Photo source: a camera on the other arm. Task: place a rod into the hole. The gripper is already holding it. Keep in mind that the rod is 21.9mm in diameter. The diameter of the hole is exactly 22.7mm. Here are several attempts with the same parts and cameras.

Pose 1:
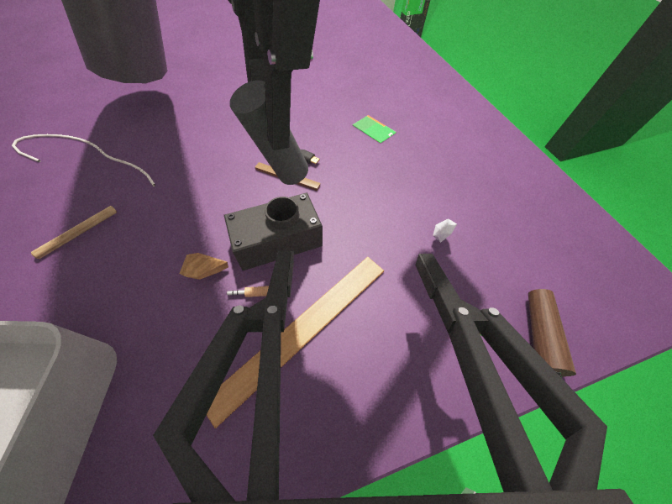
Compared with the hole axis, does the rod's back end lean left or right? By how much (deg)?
left, 17 degrees

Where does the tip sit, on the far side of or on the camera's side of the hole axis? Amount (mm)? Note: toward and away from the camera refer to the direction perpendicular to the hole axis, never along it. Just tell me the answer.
far side, 7.0 mm

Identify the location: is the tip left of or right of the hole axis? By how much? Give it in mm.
right, 12.6 mm
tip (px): [293, 171]
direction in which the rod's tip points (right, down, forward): [0.25, 0.36, 0.90]

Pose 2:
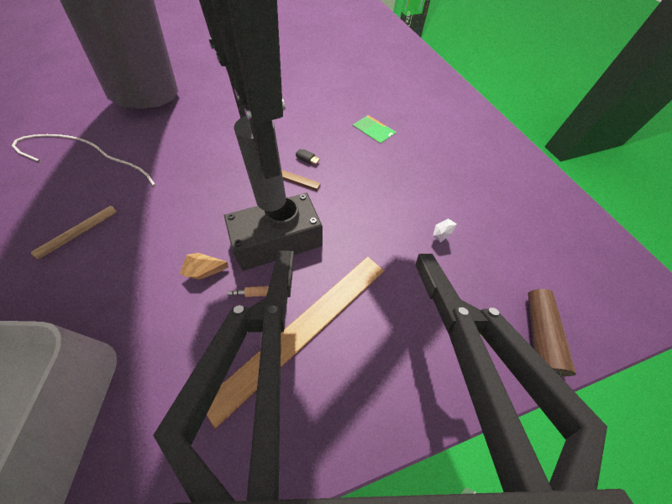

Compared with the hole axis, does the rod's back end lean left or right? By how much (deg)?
0 degrees

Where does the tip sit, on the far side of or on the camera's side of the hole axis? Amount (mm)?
far side, 3.0 mm

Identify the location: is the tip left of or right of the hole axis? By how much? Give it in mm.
left, 6.0 mm
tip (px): [271, 199]
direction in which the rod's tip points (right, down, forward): [-0.02, 0.51, 0.86]

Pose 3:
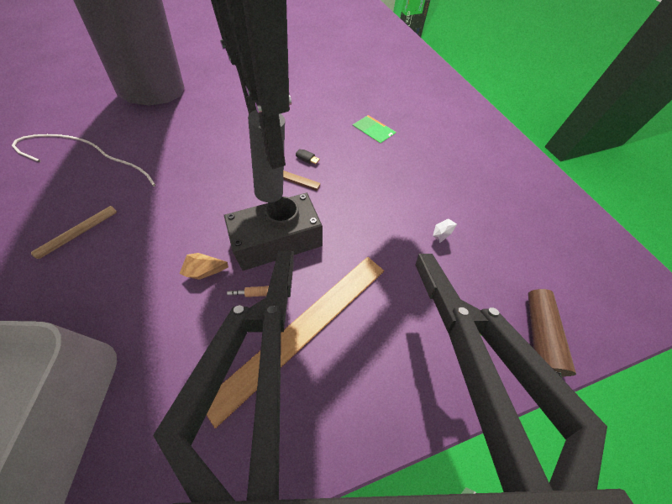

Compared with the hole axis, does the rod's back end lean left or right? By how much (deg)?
right, 8 degrees

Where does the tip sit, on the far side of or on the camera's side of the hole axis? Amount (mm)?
far side, 16.5 mm

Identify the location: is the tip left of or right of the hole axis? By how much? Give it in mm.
left, 6.8 mm
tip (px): [268, 192]
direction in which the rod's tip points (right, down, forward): [-0.15, 0.56, 0.81]

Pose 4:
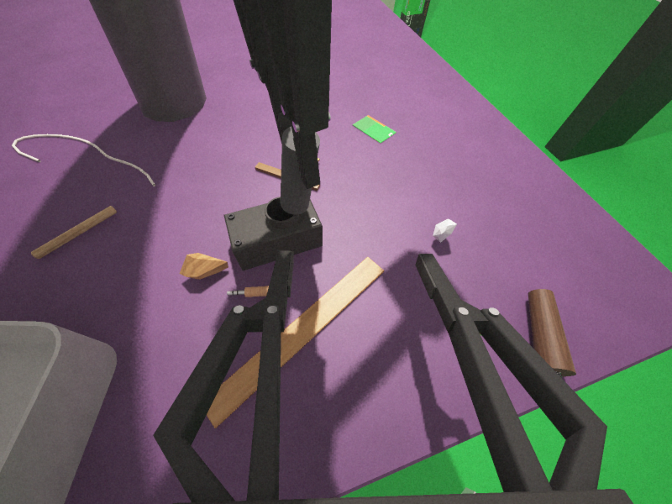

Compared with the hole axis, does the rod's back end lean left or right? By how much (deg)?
right, 8 degrees

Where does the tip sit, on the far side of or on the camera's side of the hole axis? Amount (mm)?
far side, 2.5 mm

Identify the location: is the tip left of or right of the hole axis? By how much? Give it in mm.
right, 10.6 mm
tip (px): [294, 202]
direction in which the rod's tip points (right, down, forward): [-0.17, 0.46, 0.87]

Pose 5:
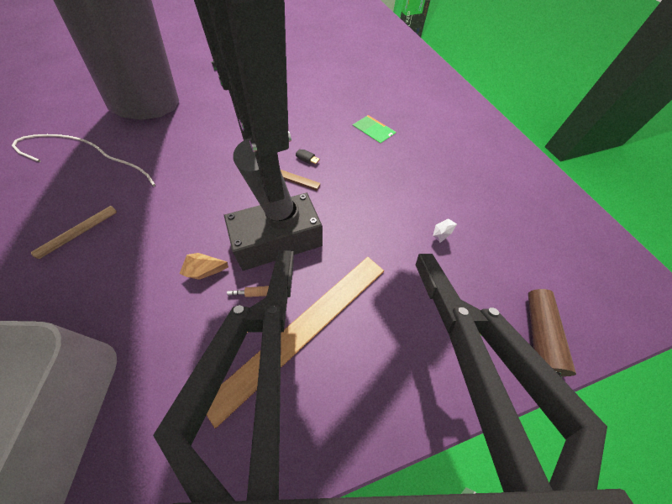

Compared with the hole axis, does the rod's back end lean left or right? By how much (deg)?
left, 7 degrees

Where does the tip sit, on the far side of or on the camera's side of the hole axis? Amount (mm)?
camera's side, 1.7 mm

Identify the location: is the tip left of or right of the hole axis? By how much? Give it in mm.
left, 1.7 mm
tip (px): [278, 206]
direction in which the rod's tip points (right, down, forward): [0.06, 0.32, 0.94]

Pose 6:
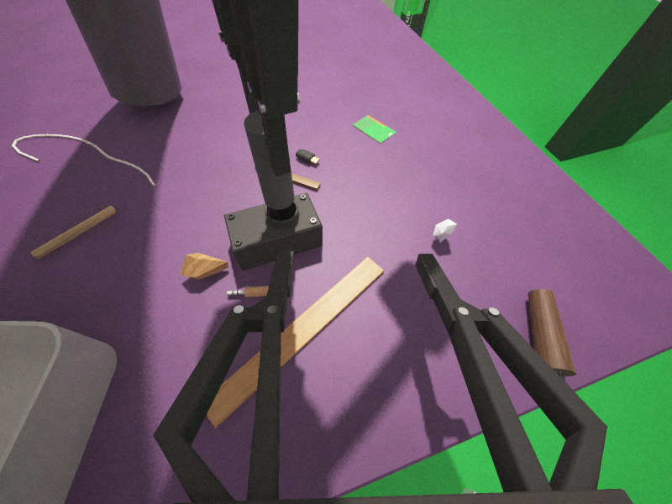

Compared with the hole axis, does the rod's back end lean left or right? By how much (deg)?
0 degrees

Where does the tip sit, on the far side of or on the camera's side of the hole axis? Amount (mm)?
0.0 mm

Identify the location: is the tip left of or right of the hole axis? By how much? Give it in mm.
0.0 mm
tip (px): [279, 197]
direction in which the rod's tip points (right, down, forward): [-0.02, 0.51, 0.86]
